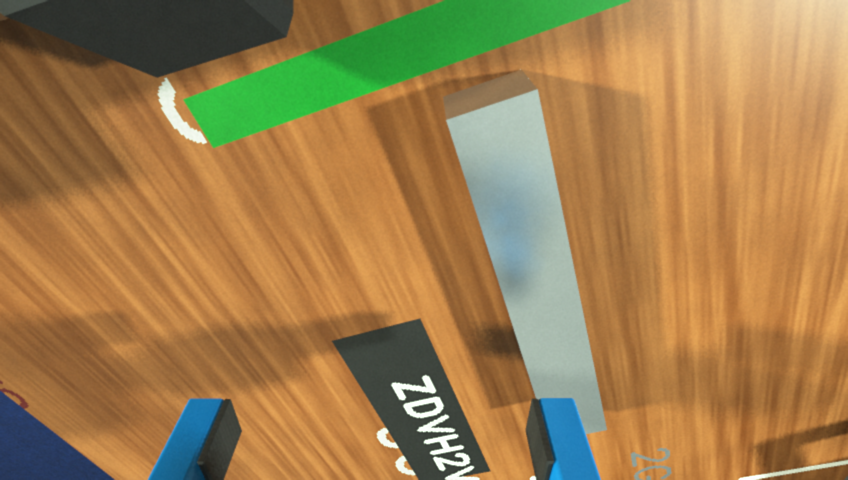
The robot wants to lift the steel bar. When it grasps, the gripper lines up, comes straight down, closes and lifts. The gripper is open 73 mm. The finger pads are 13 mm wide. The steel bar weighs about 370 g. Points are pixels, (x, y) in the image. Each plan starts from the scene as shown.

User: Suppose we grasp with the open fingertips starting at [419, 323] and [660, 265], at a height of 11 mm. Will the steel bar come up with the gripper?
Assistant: Yes.

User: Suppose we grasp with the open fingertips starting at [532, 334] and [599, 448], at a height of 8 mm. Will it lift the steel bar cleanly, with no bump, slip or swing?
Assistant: No.

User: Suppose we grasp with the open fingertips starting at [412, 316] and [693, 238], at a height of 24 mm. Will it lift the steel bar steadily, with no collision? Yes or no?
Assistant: No

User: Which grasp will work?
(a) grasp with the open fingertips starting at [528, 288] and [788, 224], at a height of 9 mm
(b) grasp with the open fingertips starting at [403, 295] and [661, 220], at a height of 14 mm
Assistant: (b)

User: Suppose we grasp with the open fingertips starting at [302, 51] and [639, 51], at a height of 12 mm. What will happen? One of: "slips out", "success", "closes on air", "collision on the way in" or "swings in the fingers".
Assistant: collision on the way in
